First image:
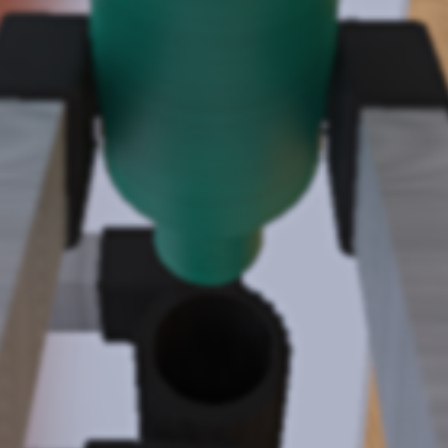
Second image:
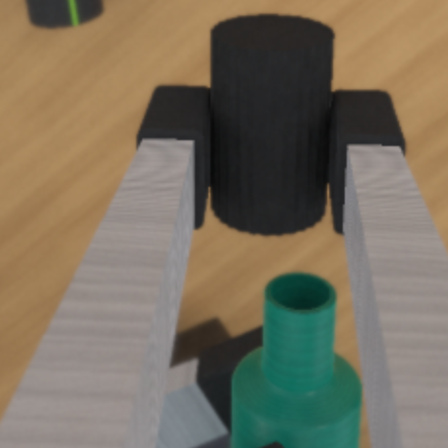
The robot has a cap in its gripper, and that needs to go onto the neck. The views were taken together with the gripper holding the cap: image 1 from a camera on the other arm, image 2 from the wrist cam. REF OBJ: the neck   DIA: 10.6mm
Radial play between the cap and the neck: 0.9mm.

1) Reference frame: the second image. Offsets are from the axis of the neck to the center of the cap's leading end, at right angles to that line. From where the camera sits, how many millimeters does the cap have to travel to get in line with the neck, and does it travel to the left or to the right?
4.9 mm, to the right
